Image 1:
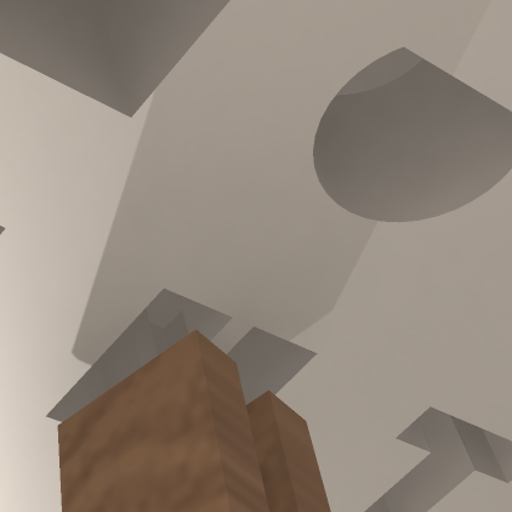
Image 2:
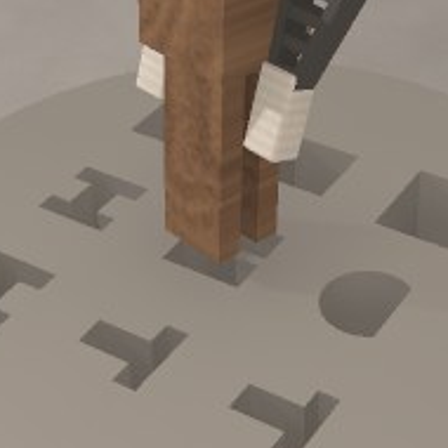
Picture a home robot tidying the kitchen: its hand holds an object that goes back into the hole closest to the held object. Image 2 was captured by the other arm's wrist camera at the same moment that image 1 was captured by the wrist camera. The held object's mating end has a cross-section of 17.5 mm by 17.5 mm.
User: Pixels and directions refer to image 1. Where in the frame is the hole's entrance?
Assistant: (182, 384)
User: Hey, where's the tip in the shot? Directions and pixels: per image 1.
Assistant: (182, 418)
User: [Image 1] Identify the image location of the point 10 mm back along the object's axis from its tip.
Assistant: (196, 502)
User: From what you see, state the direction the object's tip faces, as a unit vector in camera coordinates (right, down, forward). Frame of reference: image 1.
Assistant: [-0.09, -0.50, 0.86]
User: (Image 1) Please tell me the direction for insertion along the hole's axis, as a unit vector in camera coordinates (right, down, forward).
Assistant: [-0.16, -0.55, 0.82]
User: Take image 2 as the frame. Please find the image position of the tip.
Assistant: (220, 232)
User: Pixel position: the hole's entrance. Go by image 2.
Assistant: (224, 247)
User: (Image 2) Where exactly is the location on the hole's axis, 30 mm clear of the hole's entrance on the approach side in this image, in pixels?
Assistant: (218, 136)
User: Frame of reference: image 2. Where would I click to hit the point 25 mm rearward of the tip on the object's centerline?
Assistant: (222, 135)
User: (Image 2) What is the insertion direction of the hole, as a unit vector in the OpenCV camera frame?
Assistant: [0.00, 0.80, 0.60]
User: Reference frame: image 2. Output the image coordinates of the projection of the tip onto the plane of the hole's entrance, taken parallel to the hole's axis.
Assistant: (221, 245)
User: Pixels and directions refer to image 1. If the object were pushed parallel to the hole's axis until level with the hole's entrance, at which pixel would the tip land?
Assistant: (175, 389)
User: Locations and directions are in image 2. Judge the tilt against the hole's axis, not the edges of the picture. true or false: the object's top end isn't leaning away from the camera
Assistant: false
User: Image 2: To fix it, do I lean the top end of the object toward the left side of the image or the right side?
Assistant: Left side
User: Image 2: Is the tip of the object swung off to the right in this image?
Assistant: No.
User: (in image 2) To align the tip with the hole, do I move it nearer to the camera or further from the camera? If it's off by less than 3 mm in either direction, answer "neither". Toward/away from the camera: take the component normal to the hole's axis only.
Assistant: neither
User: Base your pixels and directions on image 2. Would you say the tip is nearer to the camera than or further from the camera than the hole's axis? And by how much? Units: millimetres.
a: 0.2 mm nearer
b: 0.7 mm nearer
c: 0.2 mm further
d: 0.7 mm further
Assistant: d
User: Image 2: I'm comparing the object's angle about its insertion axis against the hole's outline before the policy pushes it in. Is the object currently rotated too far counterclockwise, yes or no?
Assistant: No.
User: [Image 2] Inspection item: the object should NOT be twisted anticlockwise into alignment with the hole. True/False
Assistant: False
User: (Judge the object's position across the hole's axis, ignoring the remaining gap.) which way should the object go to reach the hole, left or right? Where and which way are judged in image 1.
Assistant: right
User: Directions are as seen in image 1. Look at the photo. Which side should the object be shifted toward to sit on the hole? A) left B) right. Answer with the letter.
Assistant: B
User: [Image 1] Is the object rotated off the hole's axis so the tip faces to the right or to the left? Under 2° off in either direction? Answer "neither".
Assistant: Right
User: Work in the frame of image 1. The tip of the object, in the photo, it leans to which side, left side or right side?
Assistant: right
